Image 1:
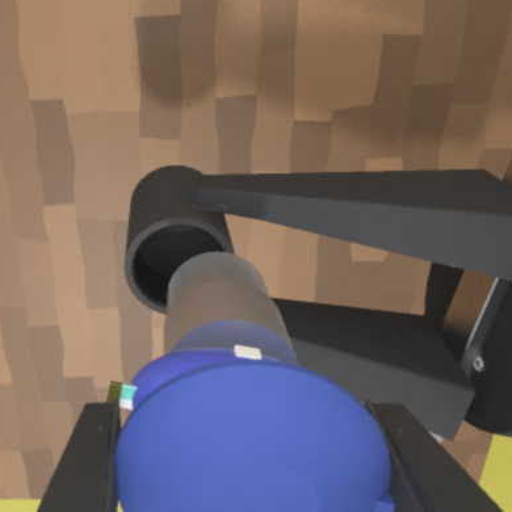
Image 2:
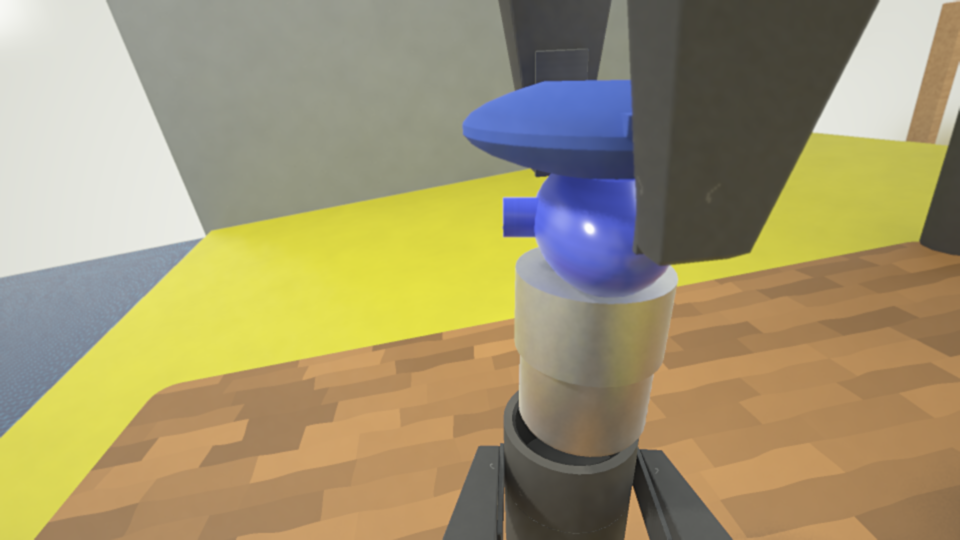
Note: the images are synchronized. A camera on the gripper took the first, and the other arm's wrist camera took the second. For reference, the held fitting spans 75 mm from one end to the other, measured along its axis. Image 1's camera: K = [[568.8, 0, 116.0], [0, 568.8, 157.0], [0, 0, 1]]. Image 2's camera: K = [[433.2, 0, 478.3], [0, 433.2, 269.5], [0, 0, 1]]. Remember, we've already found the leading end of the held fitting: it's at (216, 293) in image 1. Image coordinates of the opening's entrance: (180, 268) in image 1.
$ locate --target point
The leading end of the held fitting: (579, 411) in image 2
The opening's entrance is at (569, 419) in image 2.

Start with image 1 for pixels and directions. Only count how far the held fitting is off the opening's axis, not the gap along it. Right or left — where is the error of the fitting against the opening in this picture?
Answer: Right
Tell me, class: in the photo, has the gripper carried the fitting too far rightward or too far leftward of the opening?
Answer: It has carried it too far rightward.
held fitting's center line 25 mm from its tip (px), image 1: (224, 342)
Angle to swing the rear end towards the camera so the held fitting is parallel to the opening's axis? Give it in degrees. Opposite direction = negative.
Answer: -1
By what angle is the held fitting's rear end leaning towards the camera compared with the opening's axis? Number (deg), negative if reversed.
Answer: +1
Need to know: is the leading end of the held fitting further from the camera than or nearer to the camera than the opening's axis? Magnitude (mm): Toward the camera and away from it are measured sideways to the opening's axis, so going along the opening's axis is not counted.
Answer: 3 mm further
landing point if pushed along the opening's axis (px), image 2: (577, 448)
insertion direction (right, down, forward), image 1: [0.06, -0.33, 0.94]
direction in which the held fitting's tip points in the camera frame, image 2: [0.02, 0.92, 0.39]
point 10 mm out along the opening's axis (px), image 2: (571, 390)
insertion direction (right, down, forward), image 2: [0.04, 0.91, 0.40]
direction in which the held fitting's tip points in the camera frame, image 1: [0.07, -0.31, 0.95]
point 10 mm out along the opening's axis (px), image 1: (181, 285)
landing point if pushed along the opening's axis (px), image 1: (212, 272)
